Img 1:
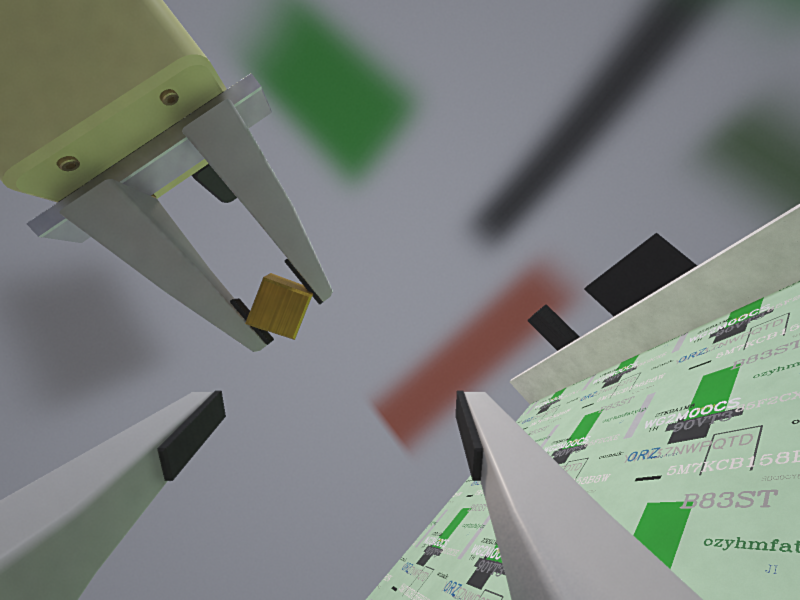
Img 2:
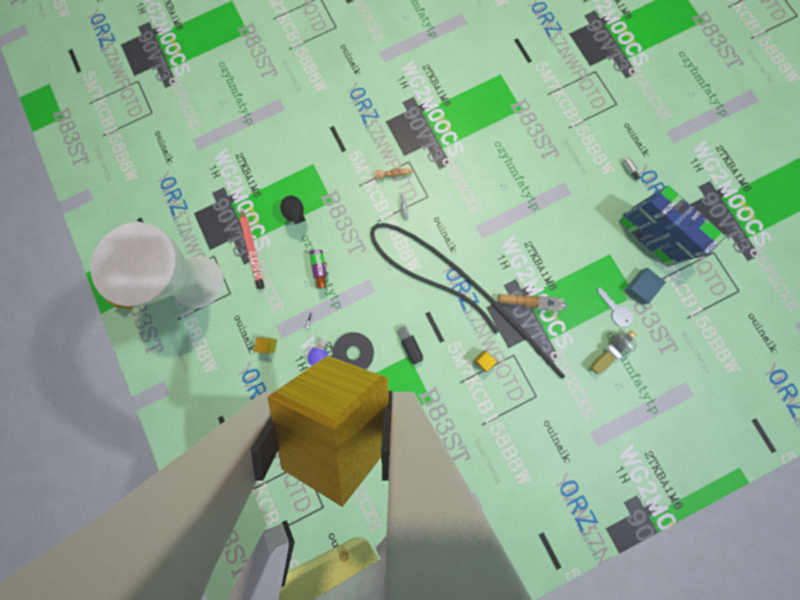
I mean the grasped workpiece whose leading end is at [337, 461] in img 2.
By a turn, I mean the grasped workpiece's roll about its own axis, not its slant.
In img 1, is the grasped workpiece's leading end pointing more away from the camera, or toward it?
toward
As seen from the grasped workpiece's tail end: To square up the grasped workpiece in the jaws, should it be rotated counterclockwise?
yes
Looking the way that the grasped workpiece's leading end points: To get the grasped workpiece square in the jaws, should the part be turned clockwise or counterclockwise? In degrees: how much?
counterclockwise, 31 deg
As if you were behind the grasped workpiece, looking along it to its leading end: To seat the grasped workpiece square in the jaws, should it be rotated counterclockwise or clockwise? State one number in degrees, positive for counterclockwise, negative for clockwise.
31
